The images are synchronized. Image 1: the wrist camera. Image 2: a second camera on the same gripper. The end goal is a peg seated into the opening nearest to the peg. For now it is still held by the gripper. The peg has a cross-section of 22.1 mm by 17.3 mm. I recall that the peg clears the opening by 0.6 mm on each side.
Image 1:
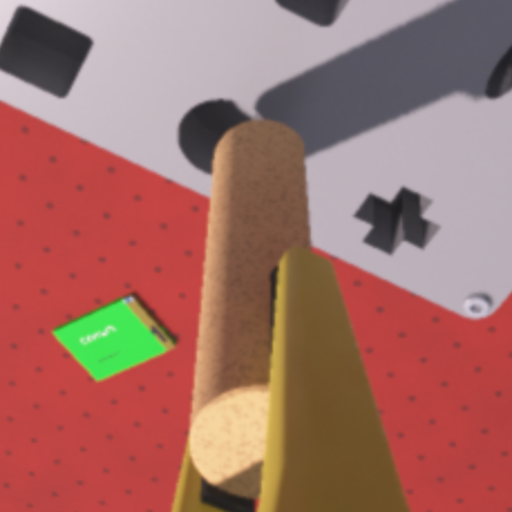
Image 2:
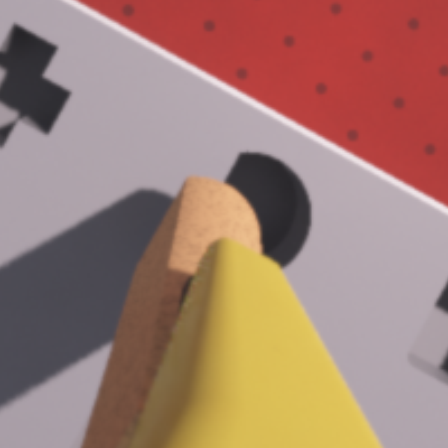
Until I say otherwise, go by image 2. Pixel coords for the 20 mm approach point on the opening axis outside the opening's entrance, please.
[261, 233]

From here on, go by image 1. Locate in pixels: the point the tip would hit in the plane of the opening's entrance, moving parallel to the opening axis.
[266, 133]

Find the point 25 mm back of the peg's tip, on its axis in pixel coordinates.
[261, 218]

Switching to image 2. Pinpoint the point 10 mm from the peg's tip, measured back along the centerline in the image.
[191, 256]

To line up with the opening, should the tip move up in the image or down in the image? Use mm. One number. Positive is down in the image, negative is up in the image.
-2

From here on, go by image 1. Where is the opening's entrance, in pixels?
[224, 139]

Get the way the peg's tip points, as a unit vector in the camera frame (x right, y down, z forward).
[0.00, -0.36, 0.93]

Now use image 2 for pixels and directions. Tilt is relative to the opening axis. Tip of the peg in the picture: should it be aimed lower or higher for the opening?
lower

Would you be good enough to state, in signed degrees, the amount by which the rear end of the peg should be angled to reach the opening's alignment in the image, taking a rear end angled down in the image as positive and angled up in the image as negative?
-7°

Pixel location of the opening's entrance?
[248, 216]

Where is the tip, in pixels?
[194, 239]

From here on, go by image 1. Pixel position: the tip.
[261, 160]

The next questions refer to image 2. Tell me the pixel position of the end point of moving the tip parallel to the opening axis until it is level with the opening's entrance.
[190, 228]

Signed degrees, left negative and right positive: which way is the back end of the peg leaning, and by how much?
-6°

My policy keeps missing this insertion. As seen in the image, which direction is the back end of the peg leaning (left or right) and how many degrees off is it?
Left, 6 degrees

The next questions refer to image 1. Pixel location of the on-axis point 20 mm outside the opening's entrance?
[213, 189]

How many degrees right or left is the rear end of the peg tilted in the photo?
4° right.
